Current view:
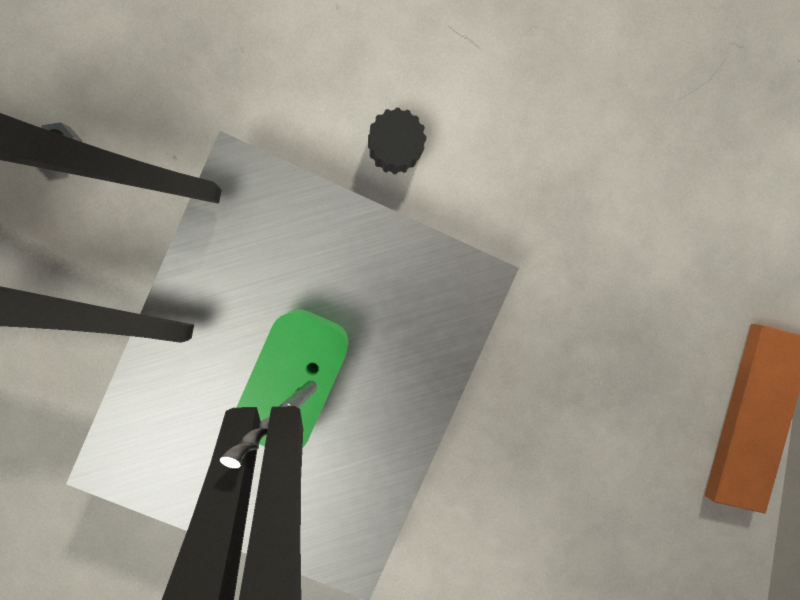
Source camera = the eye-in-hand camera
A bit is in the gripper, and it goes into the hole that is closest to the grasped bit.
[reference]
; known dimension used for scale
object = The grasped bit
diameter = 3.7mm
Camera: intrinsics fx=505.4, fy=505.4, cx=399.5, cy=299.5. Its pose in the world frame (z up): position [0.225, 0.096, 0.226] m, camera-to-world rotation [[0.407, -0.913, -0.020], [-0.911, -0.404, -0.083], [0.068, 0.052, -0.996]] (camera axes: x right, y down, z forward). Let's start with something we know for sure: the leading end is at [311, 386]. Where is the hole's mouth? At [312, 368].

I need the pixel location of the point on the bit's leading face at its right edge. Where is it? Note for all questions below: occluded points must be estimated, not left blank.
[317, 386]

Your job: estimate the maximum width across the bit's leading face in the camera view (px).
13

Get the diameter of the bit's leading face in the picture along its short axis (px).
12

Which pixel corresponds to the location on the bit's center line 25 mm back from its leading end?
[287, 408]

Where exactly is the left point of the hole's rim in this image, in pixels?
[306, 369]

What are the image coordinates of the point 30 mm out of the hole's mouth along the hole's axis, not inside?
[301, 389]

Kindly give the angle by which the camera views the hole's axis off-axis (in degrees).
12

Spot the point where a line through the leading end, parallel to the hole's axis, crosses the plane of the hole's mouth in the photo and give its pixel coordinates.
[319, 370]

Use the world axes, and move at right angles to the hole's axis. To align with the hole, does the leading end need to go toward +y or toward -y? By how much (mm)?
2 mm +y

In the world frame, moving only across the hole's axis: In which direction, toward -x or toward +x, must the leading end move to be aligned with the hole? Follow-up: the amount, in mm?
0 mm

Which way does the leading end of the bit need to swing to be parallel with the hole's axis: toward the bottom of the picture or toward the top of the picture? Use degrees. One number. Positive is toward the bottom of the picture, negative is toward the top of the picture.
0

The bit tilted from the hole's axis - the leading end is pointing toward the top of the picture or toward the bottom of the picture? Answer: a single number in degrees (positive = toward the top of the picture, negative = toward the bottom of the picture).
0

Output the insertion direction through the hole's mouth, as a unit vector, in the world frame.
[0.00, 0.00, -1.00]

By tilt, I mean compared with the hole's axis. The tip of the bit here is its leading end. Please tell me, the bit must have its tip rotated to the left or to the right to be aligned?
To the left.

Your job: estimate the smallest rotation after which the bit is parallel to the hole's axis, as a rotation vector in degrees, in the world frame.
[7, 3, 0]

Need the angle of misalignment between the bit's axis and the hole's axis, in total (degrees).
7
